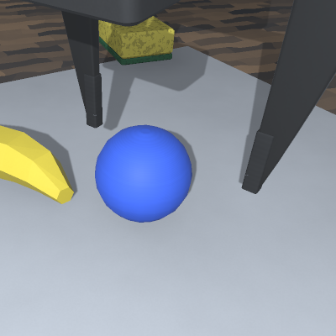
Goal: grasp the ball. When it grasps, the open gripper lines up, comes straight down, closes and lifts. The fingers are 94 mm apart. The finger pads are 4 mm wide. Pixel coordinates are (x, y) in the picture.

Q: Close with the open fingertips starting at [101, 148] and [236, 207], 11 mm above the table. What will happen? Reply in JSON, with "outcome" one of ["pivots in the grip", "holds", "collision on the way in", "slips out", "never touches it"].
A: {"outcome": "slips out"}
